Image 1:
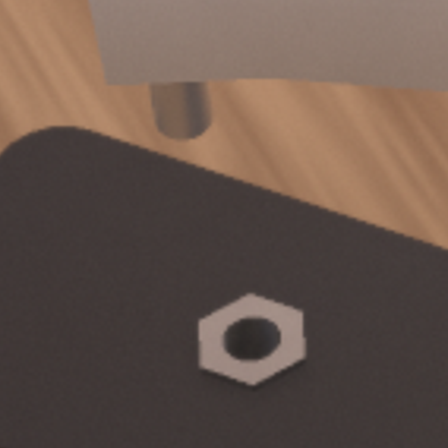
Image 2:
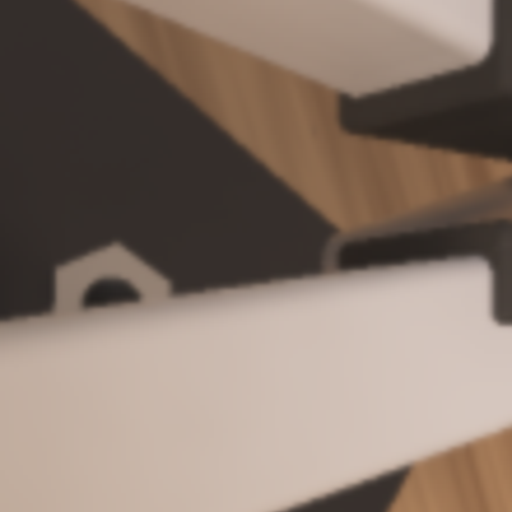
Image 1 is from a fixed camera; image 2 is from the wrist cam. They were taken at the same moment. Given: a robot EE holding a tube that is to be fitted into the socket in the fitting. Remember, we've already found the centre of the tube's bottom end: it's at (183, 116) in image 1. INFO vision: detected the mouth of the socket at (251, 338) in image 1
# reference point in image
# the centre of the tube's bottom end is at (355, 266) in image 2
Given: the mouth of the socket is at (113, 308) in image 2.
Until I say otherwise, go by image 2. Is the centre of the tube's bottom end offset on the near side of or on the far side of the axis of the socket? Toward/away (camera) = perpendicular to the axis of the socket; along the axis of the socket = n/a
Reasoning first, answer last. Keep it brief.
Image 2: tip at (355, 266), socket at (113, 308)
Image 1: tip at (183, 116), socket at (251, 338)
Let g be the gap along the axis, d the offset away from image 2's camera, and s the offset downward in image 2
s ≈ -1.5 mm
In image 2 it looks 21.4 mm out along the axis: 0.41 g + 0.91 d + 0.01 s = 21.4
In image 1 it looks 27.3 mm out along the axis: 0.65 g - 0.08 d + 0.76 s = 27.3
Solving: g = 44.2 mm, d = 3.6 mm
Final answer: far side
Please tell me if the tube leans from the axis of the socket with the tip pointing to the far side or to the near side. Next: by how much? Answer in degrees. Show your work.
If it were straight, the tube would be seen about 34° from end-on
It's seen about 35° from end-on
Its rear end leans 35 - 34 = 1° to the far side, so its tip points to the near side
Final answer: 1 degree to the near side
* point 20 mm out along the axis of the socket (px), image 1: (233, 235)
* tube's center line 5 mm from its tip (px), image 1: (179, 90)
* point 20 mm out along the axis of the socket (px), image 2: (197, 300)
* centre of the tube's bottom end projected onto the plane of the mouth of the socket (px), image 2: (139, 292)
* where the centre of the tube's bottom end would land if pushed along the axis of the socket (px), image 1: (228, 354)
